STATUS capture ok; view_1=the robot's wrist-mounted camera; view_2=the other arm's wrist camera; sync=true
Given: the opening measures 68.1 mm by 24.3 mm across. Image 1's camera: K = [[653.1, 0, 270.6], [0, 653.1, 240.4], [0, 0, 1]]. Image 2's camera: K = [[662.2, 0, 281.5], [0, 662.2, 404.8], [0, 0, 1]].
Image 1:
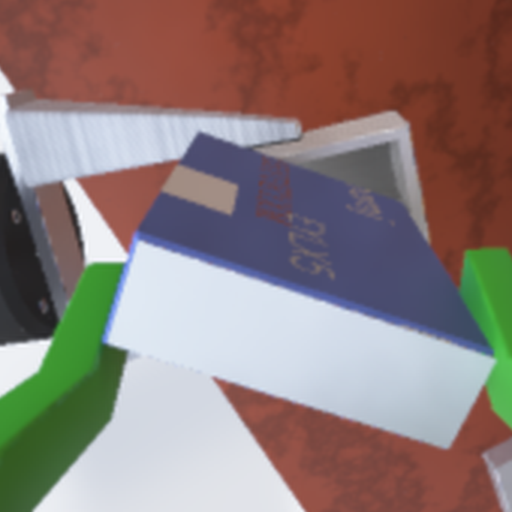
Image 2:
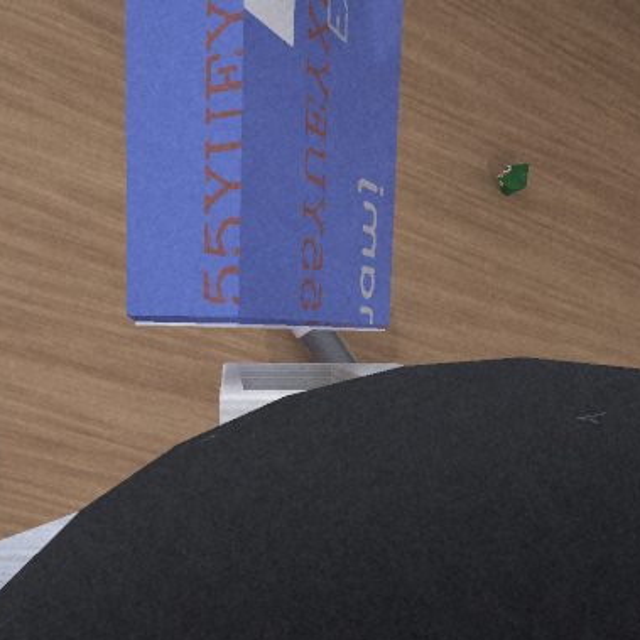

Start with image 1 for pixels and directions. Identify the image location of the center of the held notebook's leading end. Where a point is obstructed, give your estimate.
(289, 198)
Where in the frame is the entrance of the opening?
(301, 200)
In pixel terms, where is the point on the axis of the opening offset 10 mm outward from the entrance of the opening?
(302, 209)
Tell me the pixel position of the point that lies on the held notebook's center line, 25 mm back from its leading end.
(291, 224)
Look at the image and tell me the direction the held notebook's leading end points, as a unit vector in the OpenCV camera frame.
[0.01, -0.34, 0.94]
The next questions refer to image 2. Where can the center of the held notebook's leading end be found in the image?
(280, 328)
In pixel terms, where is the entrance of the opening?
(298, 373)
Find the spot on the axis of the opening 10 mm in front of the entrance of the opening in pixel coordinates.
(298, 325)
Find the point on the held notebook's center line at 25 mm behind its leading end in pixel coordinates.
(283, 200)
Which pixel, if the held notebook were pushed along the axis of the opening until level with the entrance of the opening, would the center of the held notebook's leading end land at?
(280, 374)
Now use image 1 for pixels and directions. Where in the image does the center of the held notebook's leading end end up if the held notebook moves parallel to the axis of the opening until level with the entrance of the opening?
(289, 191)
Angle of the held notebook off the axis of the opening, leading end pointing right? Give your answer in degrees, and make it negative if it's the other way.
-1
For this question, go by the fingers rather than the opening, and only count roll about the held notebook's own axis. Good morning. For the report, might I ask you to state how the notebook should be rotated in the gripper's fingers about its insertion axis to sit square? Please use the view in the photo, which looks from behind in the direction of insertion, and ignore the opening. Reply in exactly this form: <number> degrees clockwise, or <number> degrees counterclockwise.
22 degrees counterclockwise
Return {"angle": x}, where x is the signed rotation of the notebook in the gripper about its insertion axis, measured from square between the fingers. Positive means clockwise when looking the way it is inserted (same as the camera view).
{"angle": 22}
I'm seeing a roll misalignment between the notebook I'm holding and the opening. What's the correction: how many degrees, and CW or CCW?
34° CCW
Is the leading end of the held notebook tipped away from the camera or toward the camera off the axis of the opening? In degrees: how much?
1° toward
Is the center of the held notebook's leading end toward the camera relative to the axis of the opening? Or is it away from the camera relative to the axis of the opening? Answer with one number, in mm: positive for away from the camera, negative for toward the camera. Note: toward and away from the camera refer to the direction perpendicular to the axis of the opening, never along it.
-3
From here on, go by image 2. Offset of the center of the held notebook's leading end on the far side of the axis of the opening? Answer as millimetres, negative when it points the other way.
-3
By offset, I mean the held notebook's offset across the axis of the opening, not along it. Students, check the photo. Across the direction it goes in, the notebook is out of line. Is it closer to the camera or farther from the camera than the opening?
Closer
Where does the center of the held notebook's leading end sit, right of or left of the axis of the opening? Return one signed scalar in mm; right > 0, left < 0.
-4
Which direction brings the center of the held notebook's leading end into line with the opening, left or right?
right
